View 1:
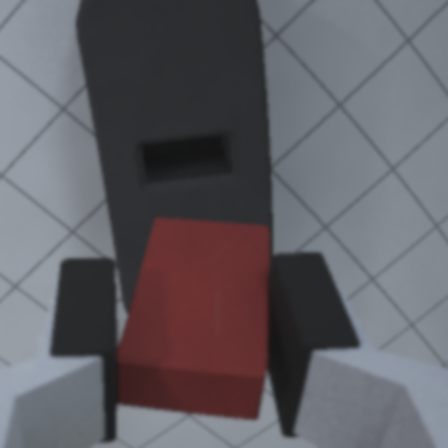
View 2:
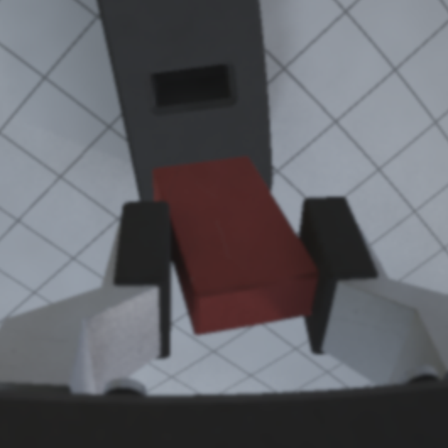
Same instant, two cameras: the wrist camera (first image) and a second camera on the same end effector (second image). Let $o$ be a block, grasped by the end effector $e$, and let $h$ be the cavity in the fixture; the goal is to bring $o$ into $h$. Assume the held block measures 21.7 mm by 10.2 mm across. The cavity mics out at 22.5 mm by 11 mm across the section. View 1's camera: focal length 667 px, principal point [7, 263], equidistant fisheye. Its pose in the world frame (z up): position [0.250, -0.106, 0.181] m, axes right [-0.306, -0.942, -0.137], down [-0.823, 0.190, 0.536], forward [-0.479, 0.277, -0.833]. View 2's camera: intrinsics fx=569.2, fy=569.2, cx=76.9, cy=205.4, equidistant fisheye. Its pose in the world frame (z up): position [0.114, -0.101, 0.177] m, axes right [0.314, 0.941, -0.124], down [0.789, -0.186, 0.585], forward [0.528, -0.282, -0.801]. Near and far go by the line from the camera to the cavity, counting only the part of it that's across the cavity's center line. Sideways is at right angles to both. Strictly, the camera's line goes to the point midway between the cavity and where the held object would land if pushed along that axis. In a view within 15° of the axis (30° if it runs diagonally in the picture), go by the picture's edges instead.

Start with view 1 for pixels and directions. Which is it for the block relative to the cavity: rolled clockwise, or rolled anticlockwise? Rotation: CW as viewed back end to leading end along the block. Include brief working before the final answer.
Across its leading end, its midline runs from [158, 238] to [263, 247]
Matched to the cavity, that would run from [159, 243] to [263, 242]
So it's rolled about 6° clockwise
=> Clockwise
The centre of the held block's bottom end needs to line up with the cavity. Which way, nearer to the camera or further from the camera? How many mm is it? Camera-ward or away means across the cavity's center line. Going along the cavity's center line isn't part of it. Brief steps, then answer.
View 1: leading end at [211, 242], cavity at [188, 162]
View 2: leading end at [200, 180], cavity at [191, 88]
Let g be the gap along the axis, d the offset away from view 1's camera, and s the offset to the right in view 1
s ≈ 0.6 mm
In view 1 it looks 15.9 mm out along the axis: 0.42 g + 0.91 d = 15.9
In view 2 it looks 20.3 mm out along the axis: 0.41 g - 0.9 d + 0.14 s = 20.3
Solving: g = 43.5 mm, d = -2.6 mm
=> 2.6 mm further
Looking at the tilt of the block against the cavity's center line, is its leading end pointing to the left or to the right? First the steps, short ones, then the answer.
Leading end at [211, 242]
30 mm back along its center line: [196, 344]
If it were straight, that would be at [233, 342]
The difference has a component of 36.6 px to the left
At about 6.41 px/mm, that's 36.6 / 6.41 = 5.7 mm
Its back end leans asin(5.7 / 30) = 11° that way, so its leading end points to the right
=> Right
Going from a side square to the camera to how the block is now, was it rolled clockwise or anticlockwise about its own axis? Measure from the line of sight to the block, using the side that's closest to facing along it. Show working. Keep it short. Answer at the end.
Across its leading end, its midline runs from [158, 238] to [263, 247]
Square to the camera, that would run from [159, 235] to [262, 250]
So it's rolled about 4° anticlockwise
=> Anticlockwise
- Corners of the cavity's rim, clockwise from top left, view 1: [141, 147], [230, 136], [233, 176], [146, 186]
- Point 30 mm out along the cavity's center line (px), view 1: [202, 219]
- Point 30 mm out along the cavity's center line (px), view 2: [197, 139]
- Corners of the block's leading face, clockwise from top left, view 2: [155, 169], [244, 157], [243, 190], [157, 202]
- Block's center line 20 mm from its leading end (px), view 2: [225, 233]
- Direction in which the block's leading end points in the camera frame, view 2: [-0.06, -0.55, 0.83]
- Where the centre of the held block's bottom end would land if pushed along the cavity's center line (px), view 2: [191, 96]
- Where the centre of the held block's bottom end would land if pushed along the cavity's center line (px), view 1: [188, 152]
